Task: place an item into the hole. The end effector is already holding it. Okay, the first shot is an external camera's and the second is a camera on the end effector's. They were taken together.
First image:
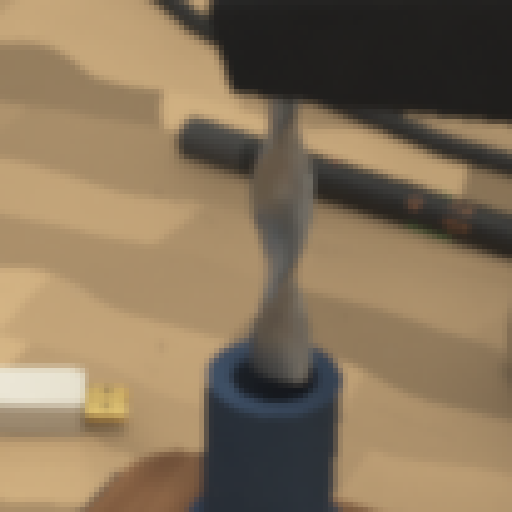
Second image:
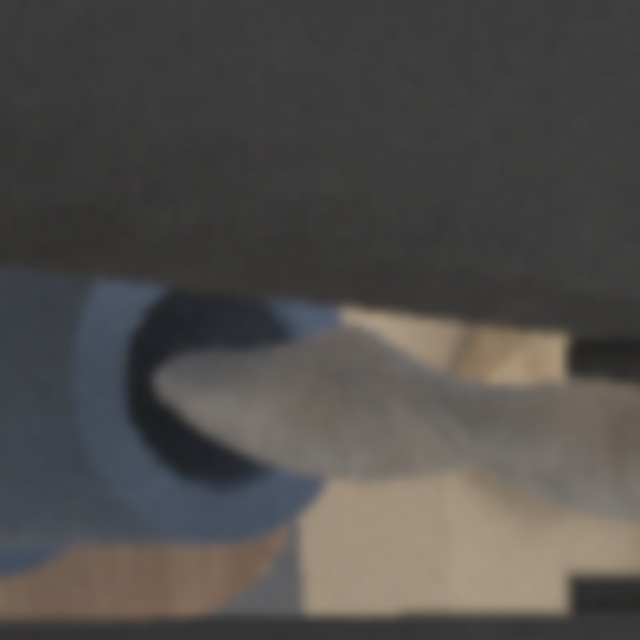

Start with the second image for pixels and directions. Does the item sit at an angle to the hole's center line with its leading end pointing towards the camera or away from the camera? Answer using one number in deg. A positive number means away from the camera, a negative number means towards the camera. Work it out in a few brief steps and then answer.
Leading end at (216, 384)
20 mm back along its center line: (478, 418)
If it were straight, that would be at (446, 371)
The difference has a component of 31.8 px away from the camera
At about 15.94 px/mm, that's 31.8 / 15.94 = 2.0 mm
Its rear end leans asin(2.0 / 20) = 6° that way, so its leading end points towards the camera
Final answer: -6
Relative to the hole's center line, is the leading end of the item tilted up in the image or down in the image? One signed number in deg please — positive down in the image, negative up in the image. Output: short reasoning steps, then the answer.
Leading end at (216, 384)
20 mm back along its center line: (478, 418)
If it were straight, that would be at (446, 371)
The difference has a component of 49.3 px down in the image
At about 19.84 px/mm, that's 49.3 / 19.84 = 2.5 mm
Its rear end leans asin(2.5 / 20) = 7° that way, so its leading end points up in the image
Final answer: -7
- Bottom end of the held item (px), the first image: (279, 372)
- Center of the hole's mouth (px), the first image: (274, 375)
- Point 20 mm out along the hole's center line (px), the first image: (281, 246)
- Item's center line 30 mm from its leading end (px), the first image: (281, 157)
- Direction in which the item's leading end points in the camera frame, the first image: [-0.01, 0.88, 0.48]
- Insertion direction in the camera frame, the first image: [-0.05, 0.79, 0.61]
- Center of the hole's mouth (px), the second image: (219, 380)
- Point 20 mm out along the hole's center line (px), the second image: (448, 367)
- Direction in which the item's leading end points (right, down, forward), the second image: [-0.82, -0.12, 0.56]
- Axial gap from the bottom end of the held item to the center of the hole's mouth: 0.6 mm
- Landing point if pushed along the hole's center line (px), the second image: (209, 385)
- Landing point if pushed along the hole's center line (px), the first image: (278, 376)
